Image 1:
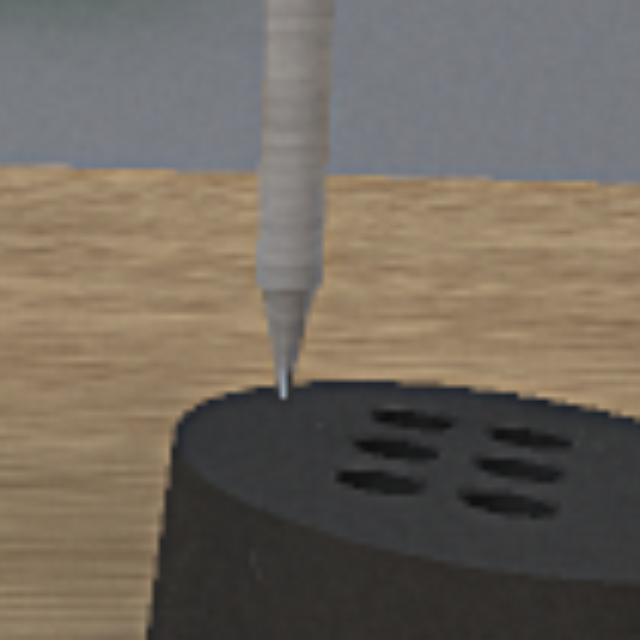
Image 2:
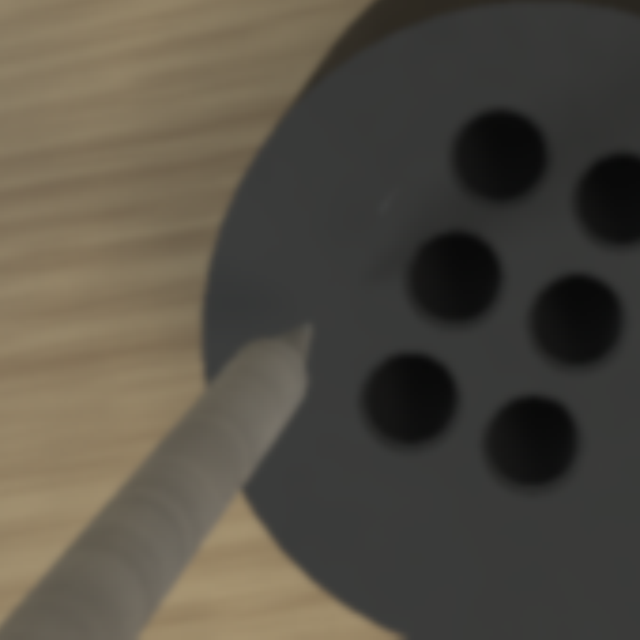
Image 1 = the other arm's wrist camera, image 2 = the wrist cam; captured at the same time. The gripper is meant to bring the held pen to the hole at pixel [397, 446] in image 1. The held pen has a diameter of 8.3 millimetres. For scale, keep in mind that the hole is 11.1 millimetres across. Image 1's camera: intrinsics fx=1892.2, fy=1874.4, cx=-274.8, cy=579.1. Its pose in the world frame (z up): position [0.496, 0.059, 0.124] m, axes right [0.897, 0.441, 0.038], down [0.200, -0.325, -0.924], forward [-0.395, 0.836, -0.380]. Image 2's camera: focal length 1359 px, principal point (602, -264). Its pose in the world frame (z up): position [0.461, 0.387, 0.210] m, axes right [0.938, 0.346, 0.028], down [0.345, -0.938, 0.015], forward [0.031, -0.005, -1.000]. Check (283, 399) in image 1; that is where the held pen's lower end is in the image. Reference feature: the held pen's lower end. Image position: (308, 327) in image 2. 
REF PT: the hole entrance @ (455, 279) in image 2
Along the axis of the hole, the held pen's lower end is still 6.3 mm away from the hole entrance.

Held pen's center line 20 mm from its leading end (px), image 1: (290, 249)
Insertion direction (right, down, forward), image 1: [-0.04, 0.92, 0.38]
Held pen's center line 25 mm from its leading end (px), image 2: (236, 420)
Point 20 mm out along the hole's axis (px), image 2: (440, 358)
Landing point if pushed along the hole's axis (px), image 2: (318, 303)
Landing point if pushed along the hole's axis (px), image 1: (276, 443)
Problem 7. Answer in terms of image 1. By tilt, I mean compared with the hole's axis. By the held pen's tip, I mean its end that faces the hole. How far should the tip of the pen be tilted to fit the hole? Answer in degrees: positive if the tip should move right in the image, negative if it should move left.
-6°
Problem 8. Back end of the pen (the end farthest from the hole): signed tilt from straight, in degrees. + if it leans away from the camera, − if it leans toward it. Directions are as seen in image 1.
4°
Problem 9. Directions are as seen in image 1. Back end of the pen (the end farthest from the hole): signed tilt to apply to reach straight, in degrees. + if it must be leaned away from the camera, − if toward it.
-4°
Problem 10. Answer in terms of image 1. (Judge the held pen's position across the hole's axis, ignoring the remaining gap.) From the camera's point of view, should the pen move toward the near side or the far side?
Toward the far side.
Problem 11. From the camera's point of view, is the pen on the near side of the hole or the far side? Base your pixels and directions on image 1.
The near side.
